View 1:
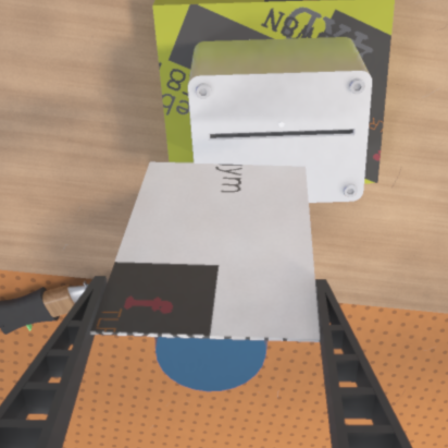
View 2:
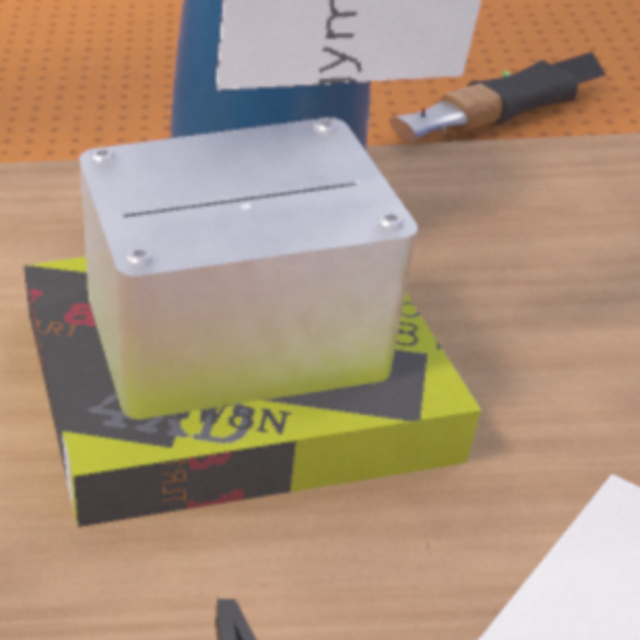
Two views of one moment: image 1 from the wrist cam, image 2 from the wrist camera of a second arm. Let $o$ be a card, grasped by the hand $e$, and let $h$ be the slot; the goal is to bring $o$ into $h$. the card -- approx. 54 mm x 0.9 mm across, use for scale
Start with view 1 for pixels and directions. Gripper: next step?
Tilt the card's tail end 3 degrees right, pivoting on its leading end. Roll it 2 degrees counterclockwise, as seen from its tail end. Move the card 20 mm right and 2 mm farther from the camera. Then push it straight in.
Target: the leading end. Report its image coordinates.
(227, 165)
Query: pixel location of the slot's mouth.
(281, 134)
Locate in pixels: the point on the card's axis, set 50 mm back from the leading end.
(216, 248)
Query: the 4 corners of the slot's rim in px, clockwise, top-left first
(211, 134), (352, 130), (351, 134), (211, 138)
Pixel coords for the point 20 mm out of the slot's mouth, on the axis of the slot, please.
(285, 158)
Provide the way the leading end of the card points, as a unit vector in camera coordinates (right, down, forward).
[0.03, -0.54, 0.84]
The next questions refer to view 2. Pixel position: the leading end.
(340, 81)
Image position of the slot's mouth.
(241, 198)
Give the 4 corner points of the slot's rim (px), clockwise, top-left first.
(125, 211), (352, 180), (355, 184), (127, 216)
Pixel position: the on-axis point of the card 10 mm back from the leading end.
(348, 35)
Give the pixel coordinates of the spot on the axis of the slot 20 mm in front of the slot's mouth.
(245, 115)
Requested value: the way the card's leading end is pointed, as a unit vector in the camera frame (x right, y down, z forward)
[-0.01, 0.70, 0.71]
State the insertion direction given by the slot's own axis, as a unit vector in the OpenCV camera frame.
[0.04, 0.69, 0.72]
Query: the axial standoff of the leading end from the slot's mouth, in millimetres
25 mm
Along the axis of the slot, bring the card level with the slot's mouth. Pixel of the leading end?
(328, 188)
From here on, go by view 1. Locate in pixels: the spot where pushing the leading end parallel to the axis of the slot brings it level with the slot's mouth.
(228, 133)
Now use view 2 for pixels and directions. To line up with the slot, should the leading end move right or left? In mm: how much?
Left, 19 mm
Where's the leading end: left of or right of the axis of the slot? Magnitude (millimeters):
Right, 19 mm
